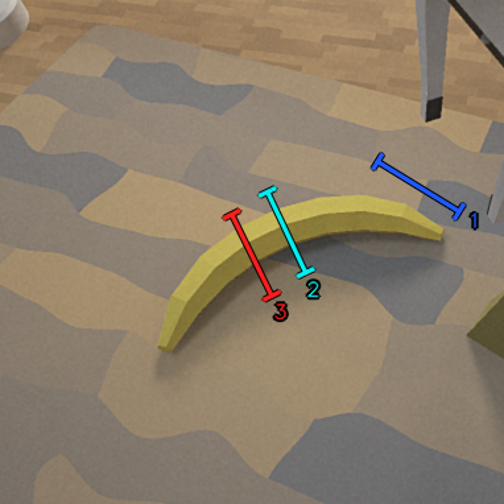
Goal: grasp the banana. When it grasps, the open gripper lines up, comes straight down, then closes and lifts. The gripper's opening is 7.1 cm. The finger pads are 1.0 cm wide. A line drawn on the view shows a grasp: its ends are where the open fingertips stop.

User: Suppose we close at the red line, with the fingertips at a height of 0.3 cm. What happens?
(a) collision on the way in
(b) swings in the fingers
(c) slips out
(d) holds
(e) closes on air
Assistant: d
